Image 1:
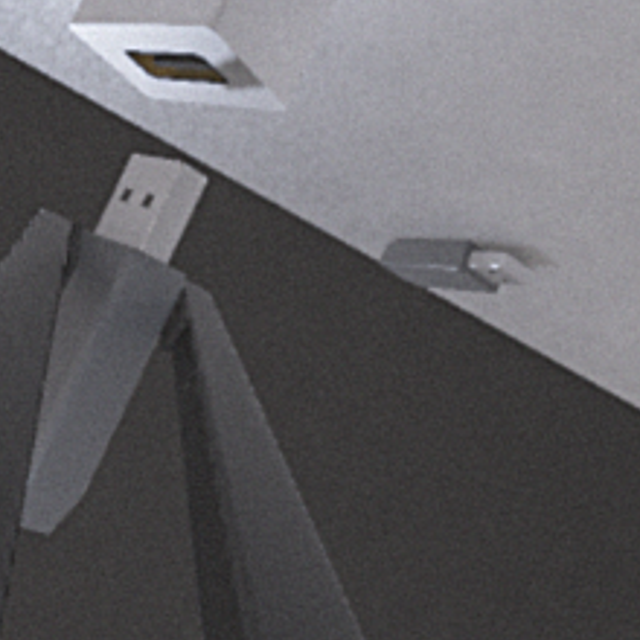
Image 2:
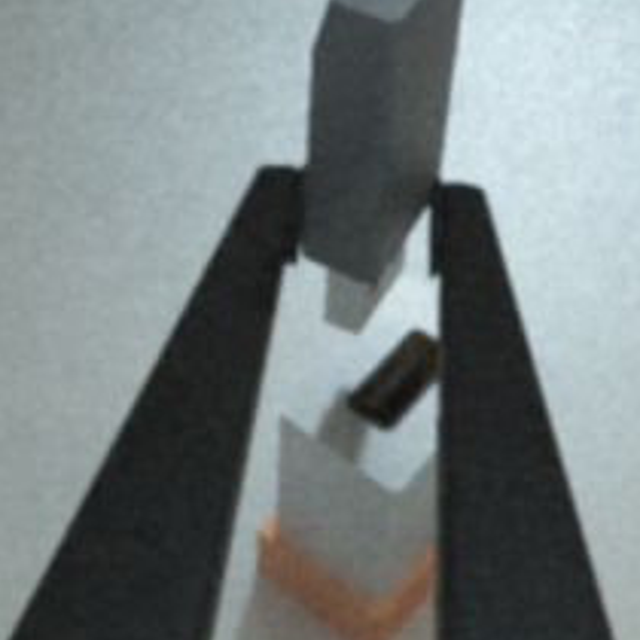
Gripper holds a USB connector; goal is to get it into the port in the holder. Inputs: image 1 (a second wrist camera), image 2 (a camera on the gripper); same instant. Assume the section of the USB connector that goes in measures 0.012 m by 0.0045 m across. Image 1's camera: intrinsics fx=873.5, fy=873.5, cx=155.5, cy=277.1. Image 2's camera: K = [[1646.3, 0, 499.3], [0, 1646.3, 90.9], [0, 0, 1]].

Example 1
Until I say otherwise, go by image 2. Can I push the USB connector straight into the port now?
Not yet. Tilt the USB connector's back end 5° closer to the camera, pivoting on its leading end. Twist it 11° clockwise, as seen from its back end. Shift the USB connector 5.5 mm right and 4.2 mm closer to the camera. Then guide it straight in.
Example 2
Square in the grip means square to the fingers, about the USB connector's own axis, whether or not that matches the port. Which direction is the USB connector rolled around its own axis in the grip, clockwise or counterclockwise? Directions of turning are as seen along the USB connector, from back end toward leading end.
clockwise
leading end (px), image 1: (169, 165)
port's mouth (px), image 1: (174, 66)
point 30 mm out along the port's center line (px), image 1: (68, 286)
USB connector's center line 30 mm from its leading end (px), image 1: (65, 379)
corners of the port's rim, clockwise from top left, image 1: (127, 52), (200, 56), (224, 81), (152, 75)
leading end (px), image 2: (364, 294)
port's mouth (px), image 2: (402, 378)
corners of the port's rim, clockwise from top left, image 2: (416, 331), (451, 355), (386, 428), (350, 403)
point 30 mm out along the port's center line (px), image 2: (424, 221)
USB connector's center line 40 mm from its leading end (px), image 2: (389, 28)
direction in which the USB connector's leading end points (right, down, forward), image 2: [-0.12, 0.73, 0.67]
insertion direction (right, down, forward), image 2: [-0.12, 0.67, 0.73]
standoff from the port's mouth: 10.1 mm
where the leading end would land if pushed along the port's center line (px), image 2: (359, 343)
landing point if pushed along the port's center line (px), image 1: (202, 96)
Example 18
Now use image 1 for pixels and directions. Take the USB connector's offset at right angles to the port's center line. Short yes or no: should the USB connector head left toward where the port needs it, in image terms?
Yes
